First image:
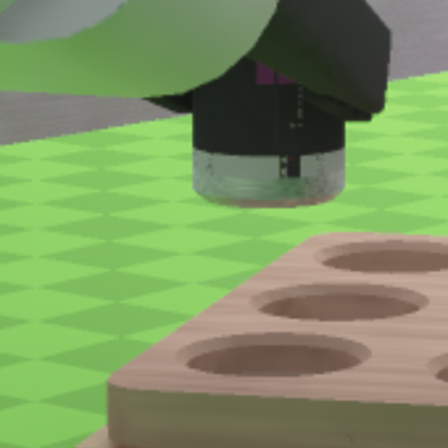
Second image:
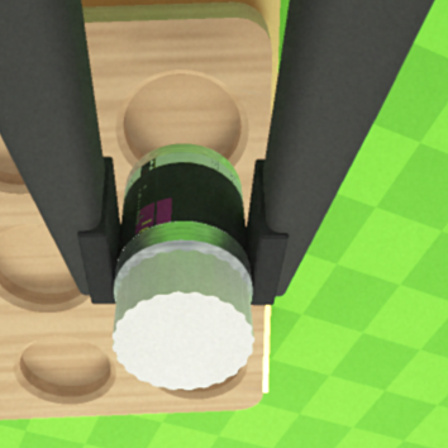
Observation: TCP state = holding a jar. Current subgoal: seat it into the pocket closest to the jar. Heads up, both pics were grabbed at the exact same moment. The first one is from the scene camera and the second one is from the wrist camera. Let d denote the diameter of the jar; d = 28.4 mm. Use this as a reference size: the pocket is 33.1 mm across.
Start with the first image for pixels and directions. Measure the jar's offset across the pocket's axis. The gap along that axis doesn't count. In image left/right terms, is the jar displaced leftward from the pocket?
Yes
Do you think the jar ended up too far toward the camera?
Yes
